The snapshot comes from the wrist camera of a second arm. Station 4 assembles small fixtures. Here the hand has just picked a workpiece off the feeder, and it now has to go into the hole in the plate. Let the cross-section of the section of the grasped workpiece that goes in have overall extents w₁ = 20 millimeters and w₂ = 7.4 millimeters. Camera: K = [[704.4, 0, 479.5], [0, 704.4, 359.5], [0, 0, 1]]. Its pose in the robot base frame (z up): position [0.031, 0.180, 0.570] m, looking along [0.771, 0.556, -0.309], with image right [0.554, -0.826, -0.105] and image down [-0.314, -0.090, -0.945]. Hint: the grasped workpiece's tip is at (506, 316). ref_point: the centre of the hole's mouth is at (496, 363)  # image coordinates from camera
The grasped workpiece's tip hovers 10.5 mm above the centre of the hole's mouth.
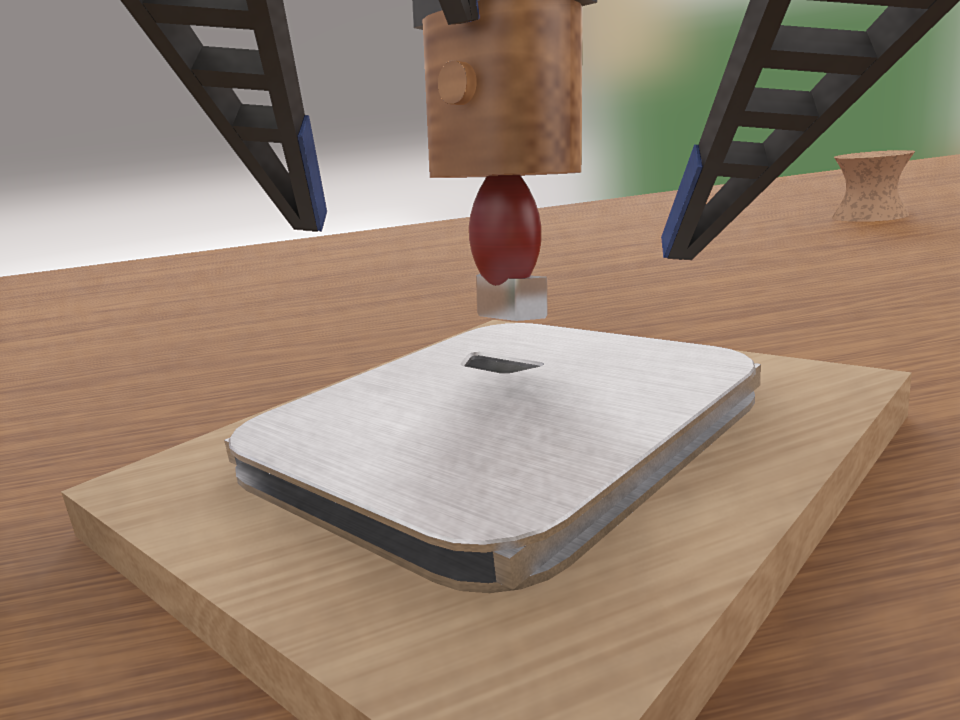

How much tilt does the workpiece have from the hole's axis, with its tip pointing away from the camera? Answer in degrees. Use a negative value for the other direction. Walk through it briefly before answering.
If it were straight, the workpiece would be seen about 75° from end-on
It's seen about 80° from end-on
Its tail end leans 80 - 75 = 5° away from the camera, so its tip points towards the camera
So: -5
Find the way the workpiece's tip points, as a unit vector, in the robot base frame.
[-0.11, 0.02, -0.99]
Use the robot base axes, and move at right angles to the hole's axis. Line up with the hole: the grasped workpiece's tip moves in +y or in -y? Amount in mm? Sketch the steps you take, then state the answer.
Move right ≈ -3.6 mm, along [0.56, -0.83, 0.00]
Move away from the camera ≈ -3.3 mm, along [0.83, 0.56, 0.00]
y: -3.6 × -0.83 + -3.3 × 0.56 = 1.1 mm
So: +y, 1.1 mm
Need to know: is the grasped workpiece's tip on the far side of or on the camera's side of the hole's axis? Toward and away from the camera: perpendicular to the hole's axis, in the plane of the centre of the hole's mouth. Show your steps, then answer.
Tip at (506, 316), hole at (496, 363)
Gap along the axis ≈ 10.5 mm
Pushed straight in, it lands at (510, 357)
Its miss has a component of 4.2 px away from the camera
Scale that way ≈ 1.28 px/mm
Offset = 4.2 / 1.28 = 3.3 mm
So: Far side
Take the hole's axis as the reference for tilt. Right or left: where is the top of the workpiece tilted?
right
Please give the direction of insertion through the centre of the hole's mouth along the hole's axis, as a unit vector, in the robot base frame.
[0.00, 0.00, -1.00]
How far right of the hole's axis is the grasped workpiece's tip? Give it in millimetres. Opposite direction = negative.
3.6
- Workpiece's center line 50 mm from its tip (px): (501, 96)
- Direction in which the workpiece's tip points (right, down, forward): [0.03, 0.97, 0.23]
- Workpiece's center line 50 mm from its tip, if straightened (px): (484, 96)
